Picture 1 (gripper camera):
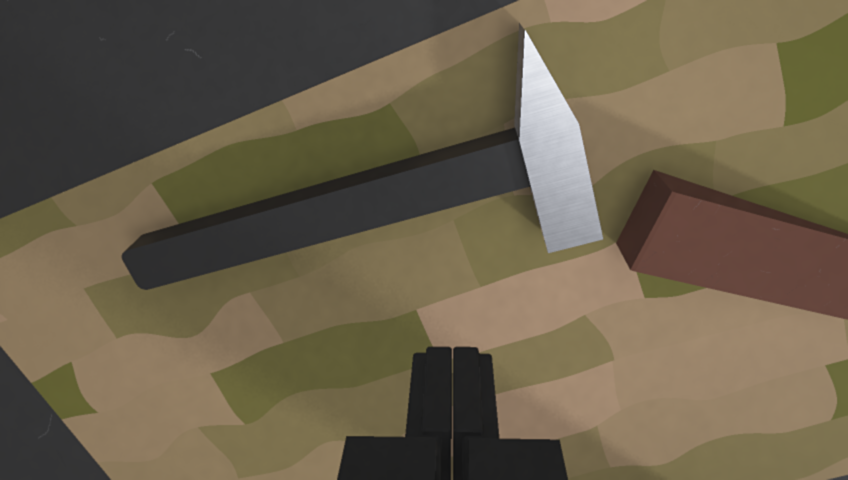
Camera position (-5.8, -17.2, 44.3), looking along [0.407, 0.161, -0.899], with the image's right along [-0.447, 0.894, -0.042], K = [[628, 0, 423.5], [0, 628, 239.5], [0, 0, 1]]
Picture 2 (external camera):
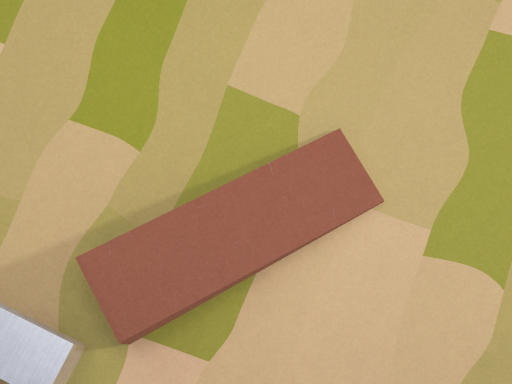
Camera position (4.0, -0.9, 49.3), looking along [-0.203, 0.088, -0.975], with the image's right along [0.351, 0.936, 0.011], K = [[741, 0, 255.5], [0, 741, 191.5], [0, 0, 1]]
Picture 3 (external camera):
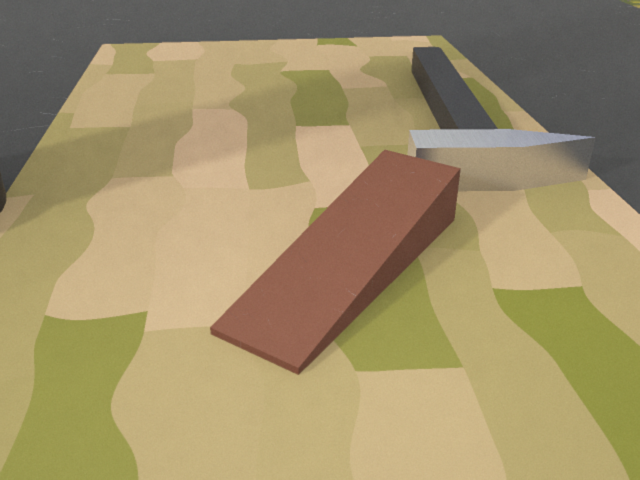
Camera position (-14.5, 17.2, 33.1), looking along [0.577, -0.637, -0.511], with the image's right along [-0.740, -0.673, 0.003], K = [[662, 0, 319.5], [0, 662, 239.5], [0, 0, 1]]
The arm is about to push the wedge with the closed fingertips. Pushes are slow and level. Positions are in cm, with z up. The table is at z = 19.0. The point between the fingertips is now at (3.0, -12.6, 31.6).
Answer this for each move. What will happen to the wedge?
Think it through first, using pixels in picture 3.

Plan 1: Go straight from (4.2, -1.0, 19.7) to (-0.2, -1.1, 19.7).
Center of mass: (369, 233)
Path: (282, 200) to (361, 233)
The line of the push goes through the center of mass.
That leaves almost no lever to turn it.
Answer: It slides along with almost no turn.
